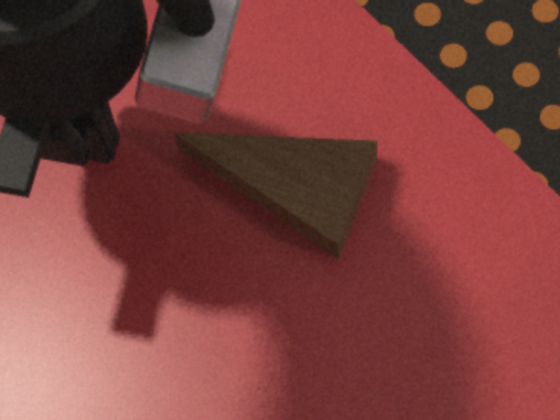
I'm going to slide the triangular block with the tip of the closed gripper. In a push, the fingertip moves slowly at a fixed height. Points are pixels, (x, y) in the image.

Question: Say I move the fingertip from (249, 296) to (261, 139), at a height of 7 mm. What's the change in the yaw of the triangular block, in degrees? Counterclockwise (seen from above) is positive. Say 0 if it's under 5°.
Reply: -43
